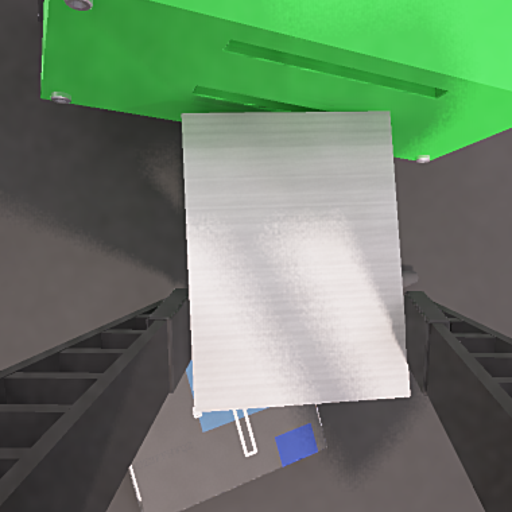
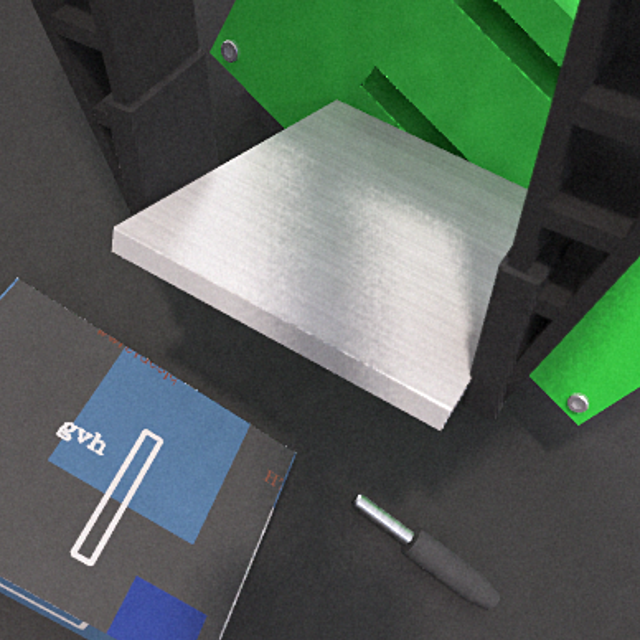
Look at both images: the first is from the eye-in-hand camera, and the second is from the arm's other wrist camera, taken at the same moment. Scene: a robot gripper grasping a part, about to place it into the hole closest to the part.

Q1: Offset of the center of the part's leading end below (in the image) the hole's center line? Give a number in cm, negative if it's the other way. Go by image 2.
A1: -0.2

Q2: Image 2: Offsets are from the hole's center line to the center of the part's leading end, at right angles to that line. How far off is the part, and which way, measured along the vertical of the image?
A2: 2 mm toward the top

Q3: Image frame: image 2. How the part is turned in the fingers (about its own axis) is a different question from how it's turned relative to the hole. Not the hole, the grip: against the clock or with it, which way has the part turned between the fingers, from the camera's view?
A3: with

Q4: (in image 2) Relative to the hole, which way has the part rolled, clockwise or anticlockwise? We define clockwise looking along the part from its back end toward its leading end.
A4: anticlockwise

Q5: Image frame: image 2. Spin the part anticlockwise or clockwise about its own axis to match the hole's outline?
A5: clockwise

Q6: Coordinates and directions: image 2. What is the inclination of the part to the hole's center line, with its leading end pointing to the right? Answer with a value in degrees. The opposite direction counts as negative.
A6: -4.2

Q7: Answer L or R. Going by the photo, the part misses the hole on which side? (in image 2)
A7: L

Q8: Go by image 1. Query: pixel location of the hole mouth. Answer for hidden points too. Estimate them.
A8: (297, 109)

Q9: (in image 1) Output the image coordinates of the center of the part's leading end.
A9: (287, 114)

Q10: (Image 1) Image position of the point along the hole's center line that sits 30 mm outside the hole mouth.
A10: (295, 204)

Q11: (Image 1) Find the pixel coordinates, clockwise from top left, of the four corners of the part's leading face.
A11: (181, 112), (389, 110), (386, 116), (182, 119)

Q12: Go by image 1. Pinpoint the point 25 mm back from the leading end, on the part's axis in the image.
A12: (291, 193)

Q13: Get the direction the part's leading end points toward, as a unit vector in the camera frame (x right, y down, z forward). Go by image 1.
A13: [-0.06, -1.00, 0.07]

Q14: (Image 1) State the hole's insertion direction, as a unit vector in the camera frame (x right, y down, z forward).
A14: [0.01, -1.00, 0.06]

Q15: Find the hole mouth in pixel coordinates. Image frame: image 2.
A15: (460, 170)

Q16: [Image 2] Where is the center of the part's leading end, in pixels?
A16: (447, 162)

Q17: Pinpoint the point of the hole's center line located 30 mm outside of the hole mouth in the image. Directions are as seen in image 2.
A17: (408, 211)

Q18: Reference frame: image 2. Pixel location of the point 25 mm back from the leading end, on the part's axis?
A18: (411, 195)

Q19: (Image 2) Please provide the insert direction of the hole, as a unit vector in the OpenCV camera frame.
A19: [0.51, -0.50, 0.70]

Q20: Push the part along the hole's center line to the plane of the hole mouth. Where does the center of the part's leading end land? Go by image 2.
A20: (451, 159)

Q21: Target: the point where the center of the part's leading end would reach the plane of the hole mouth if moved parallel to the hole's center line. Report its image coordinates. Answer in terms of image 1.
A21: (287, 107)

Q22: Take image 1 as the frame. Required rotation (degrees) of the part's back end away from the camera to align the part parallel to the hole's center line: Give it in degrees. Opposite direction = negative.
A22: 1.2
